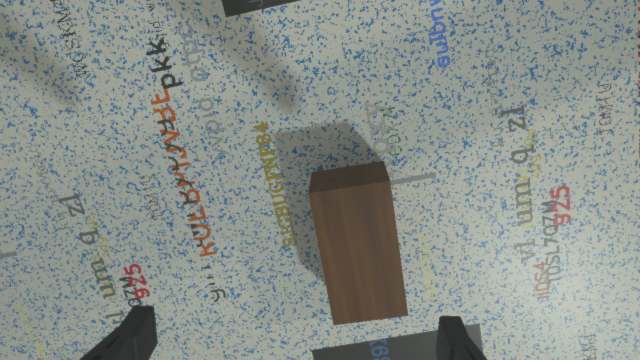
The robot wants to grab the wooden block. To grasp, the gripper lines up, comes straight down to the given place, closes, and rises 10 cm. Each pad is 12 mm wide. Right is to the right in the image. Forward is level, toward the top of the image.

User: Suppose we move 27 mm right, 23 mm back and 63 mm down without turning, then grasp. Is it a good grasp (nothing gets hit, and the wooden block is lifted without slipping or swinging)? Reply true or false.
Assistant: false

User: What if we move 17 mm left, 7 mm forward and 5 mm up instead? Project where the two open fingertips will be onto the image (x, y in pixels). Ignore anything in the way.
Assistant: [97, 313] and [388, 323]

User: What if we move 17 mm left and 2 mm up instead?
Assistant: [104, 327] and [386, 337]

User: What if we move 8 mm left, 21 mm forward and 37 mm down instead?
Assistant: [162, 221] and [401, 228]

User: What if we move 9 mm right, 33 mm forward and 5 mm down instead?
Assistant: [178, 226] and [469, 235]
